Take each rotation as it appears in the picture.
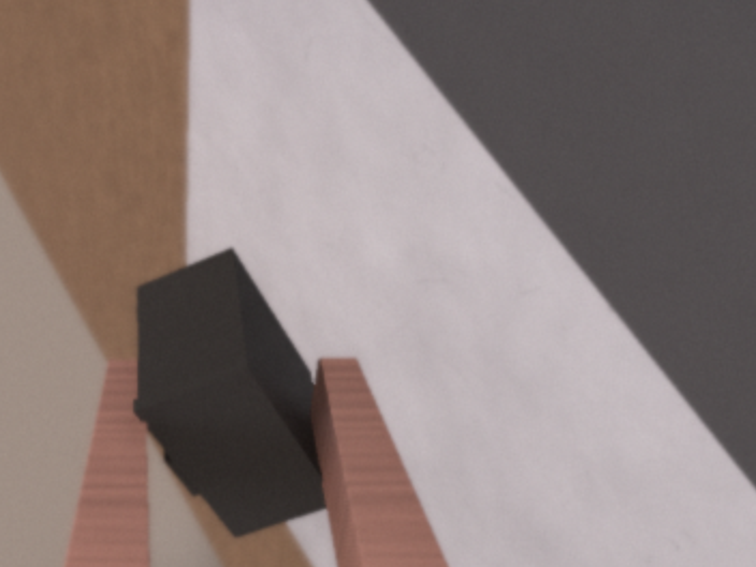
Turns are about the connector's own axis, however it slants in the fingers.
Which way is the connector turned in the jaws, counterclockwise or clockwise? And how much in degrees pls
28° counterclockwise
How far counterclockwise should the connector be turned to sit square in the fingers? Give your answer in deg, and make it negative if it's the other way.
-28
